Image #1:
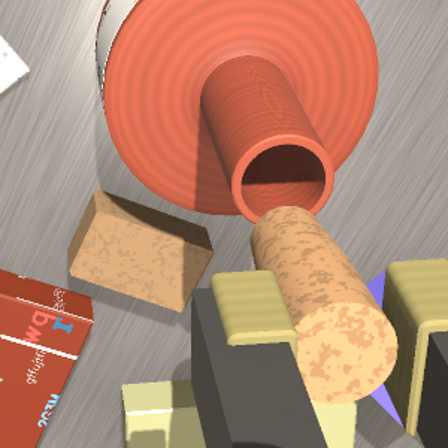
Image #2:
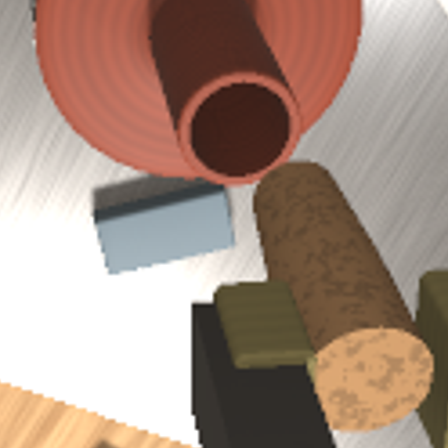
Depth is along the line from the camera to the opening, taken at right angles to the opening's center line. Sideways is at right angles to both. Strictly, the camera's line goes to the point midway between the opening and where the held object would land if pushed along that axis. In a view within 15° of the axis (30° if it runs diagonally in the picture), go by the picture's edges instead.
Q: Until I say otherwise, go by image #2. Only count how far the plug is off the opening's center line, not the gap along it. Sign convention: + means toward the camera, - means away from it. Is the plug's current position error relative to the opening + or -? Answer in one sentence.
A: The error is -.

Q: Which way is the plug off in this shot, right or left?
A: It's off to the right.

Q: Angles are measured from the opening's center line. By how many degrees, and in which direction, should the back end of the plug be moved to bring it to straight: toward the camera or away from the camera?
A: 6°, toward the camera

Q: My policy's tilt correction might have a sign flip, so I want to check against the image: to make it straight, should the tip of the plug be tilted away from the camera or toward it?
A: The tip should be tilted away from the camera.

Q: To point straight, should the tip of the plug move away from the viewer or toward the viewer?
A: away
